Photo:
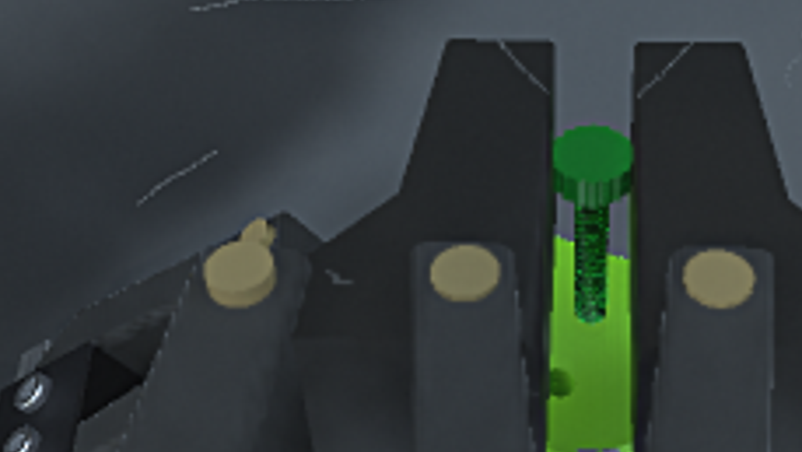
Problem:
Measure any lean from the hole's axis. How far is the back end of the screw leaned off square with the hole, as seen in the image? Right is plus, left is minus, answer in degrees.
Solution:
-8°
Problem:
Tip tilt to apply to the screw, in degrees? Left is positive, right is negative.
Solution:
+8°
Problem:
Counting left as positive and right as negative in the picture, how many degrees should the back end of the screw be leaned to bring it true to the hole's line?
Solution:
-8°
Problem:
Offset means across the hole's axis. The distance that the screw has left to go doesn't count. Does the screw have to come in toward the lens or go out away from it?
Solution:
in
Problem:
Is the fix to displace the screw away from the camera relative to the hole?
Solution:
No
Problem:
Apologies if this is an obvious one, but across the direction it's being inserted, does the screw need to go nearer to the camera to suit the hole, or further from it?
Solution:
nearer
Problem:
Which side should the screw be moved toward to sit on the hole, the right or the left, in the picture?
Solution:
left
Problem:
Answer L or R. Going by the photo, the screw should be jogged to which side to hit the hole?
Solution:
L
